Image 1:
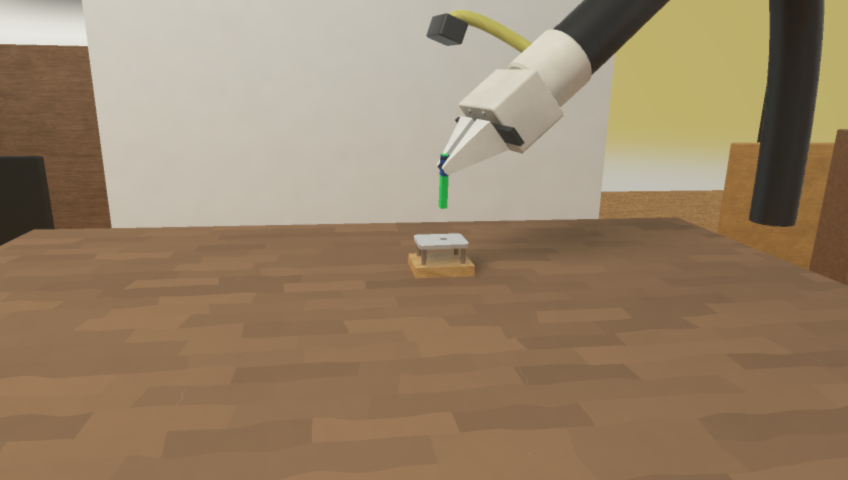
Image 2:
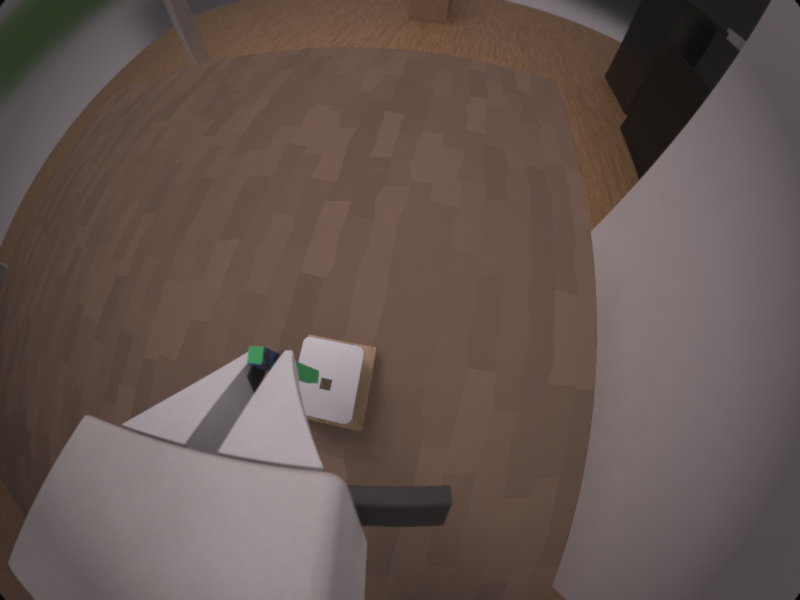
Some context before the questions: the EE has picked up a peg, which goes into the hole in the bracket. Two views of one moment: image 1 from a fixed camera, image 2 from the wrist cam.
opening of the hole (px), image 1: (443, 238)
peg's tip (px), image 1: (442, 207)
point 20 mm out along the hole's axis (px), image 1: (444, 220)
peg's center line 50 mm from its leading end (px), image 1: (444, 162)
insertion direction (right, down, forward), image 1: [-0.02, 0.96, 0.26]
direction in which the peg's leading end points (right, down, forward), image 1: [-0.02, 0.91, 0.41]
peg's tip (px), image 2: (312, 377)
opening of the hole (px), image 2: (325, 384)
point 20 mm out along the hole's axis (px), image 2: (318, 382)
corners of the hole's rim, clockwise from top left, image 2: (321, 377), (332, 379), (330, 391), (319, 388)
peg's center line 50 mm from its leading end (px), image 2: (265, 359)
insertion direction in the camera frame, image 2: [-0.01, 0.33, 0.94]
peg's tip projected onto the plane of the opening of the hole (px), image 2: (326, 381)
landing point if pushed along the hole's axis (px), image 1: (442, 238)
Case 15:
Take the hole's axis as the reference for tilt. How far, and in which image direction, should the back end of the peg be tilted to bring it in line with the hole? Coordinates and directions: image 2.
8.4° to the right
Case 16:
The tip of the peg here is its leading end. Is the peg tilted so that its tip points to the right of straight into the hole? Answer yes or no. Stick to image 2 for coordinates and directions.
yes
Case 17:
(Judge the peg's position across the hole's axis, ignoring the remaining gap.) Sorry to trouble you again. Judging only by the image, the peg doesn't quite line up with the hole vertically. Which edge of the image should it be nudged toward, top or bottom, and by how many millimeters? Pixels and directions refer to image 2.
Bottom, 1.8 mm
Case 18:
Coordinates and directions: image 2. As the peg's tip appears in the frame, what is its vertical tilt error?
Tip tilted down
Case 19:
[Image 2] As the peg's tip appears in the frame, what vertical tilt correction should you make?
Tip tilted up
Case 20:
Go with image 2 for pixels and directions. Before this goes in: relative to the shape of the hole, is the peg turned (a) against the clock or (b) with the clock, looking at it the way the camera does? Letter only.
a
